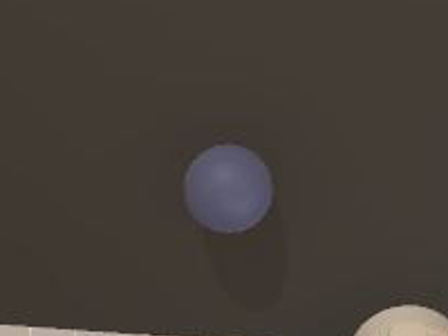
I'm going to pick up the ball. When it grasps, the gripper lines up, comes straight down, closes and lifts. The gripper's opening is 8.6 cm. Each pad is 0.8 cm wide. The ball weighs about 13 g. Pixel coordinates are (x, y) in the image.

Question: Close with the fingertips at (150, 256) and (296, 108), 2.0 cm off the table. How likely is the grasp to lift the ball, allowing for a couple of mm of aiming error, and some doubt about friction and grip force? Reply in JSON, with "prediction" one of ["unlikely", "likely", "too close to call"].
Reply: {"prediction": "likely"}
